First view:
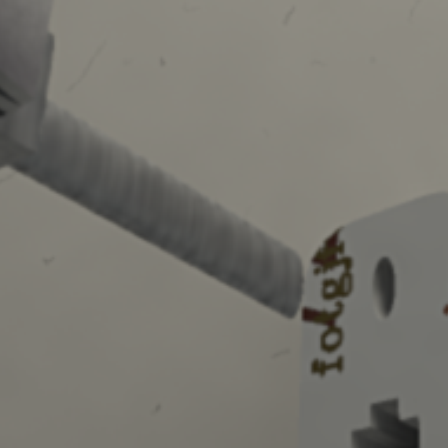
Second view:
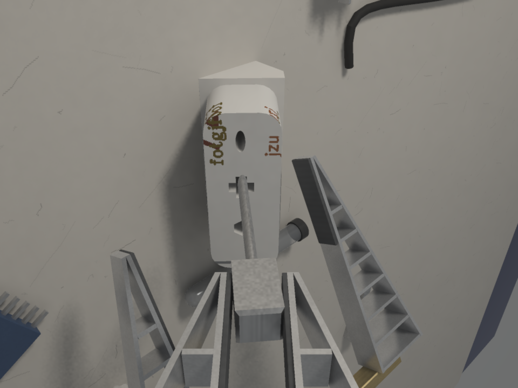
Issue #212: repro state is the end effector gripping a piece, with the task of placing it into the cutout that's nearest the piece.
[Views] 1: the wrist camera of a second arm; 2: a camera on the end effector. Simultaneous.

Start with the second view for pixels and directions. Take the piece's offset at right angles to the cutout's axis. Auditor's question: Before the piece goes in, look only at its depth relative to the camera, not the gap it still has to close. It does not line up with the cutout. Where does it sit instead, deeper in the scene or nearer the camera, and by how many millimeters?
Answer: Deeper in the scene, 7 mm

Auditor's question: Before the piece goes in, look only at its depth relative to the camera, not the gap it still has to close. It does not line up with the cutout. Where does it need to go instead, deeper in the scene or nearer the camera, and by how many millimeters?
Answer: Nearer the camera, 7 mm

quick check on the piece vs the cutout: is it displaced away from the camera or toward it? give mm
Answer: away from the camera, 7 mm

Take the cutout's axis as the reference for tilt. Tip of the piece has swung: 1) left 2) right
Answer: 1

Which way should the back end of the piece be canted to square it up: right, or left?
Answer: It should be canted left.

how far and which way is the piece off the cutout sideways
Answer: 1 mm right

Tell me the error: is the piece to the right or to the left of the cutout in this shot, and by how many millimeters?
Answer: To the right, 1 millimeter
